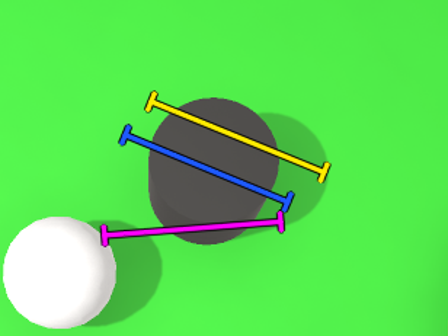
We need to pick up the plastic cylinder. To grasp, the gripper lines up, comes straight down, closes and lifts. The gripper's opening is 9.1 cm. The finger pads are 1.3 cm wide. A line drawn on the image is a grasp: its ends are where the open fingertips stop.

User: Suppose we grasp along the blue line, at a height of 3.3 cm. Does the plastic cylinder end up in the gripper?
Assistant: Yes
